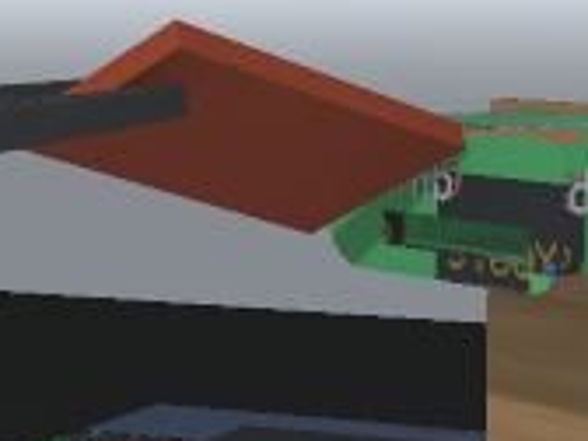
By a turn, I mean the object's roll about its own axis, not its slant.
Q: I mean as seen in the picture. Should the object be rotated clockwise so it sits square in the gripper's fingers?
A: Yes
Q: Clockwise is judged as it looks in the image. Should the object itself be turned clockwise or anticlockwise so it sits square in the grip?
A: Clockwise
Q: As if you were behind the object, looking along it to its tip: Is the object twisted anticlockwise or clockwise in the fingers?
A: Anticlockwise
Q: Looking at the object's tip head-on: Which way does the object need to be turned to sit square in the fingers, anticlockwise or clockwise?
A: Anticlockwise
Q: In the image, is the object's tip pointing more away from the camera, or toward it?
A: Away
